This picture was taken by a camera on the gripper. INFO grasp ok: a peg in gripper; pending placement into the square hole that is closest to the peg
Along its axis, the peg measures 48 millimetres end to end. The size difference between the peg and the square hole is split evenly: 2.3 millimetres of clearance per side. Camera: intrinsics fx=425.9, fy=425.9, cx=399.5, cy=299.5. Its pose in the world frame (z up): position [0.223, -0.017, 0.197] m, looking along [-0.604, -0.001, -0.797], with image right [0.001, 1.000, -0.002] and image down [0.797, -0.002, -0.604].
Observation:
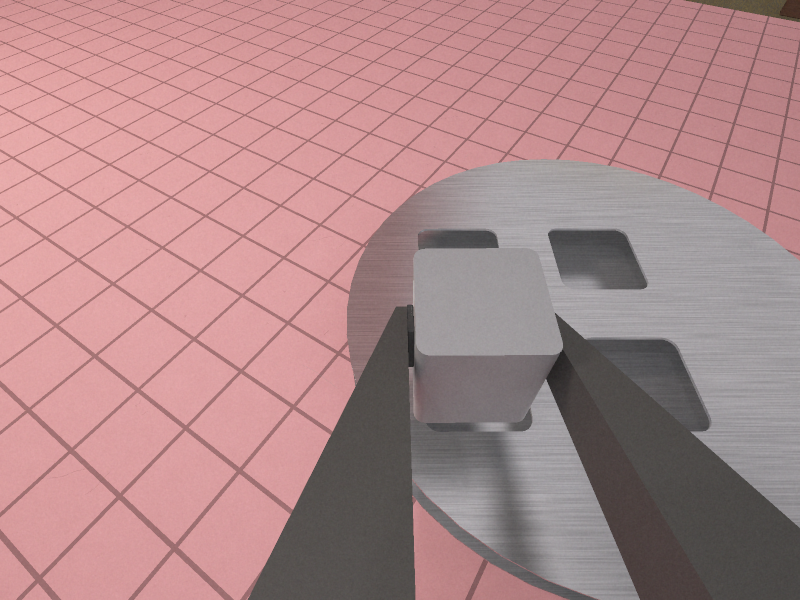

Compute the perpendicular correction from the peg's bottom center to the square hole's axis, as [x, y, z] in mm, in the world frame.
[-7.4, 7.6, 0.0]
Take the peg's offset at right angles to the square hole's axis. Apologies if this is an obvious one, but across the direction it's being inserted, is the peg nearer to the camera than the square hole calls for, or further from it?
nearer
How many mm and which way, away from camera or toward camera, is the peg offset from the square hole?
9.5 mm toward the camera.
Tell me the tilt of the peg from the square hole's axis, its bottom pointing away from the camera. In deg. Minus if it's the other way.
0
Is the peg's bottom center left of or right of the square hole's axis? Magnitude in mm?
4.7 mm left
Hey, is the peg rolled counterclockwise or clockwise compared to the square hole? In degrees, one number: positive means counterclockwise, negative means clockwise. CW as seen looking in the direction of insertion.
0
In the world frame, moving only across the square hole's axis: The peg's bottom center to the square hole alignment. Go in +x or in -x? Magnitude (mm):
7.4 mm -x
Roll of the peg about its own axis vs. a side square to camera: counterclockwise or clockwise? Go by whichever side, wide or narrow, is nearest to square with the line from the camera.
counterclockwise
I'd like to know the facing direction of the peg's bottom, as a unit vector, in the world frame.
[0.01, 0.01, -1.00]
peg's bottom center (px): [464, 372]
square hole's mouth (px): [474, 381]
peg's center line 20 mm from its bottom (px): [471, 345]
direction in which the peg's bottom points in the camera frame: [0.01, 0.61, 0.79]
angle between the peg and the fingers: 67 degrees
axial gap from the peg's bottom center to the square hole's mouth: 22.9 mm
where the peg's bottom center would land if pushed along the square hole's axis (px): [458, 396]
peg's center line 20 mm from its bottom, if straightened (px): [471, 345]
